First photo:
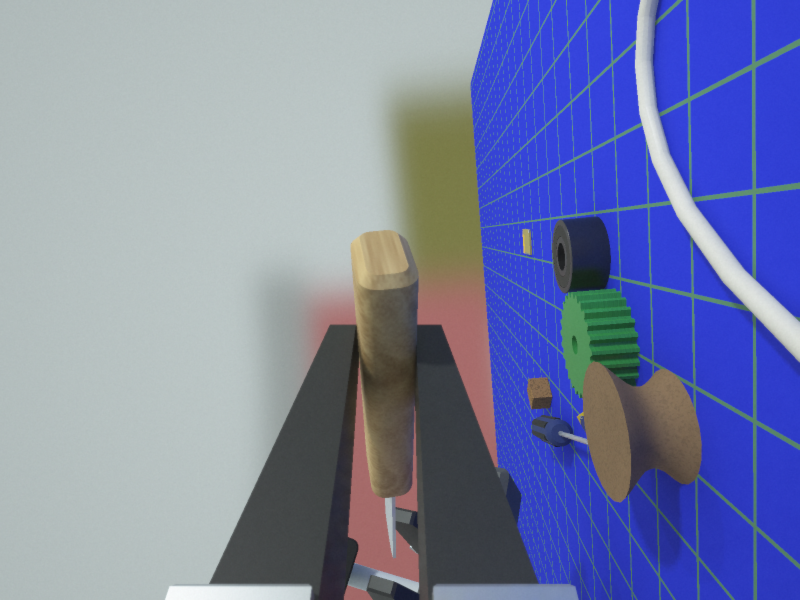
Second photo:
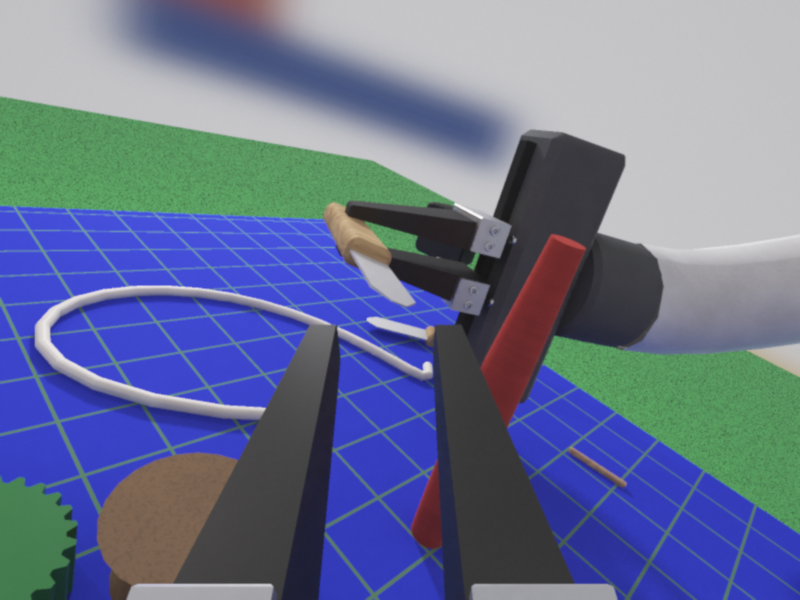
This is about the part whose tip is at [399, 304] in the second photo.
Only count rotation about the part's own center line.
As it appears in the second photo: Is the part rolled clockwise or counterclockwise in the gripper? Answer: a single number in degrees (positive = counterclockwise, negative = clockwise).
-10

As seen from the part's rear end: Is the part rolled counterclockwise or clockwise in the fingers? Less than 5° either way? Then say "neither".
Counterclockwise
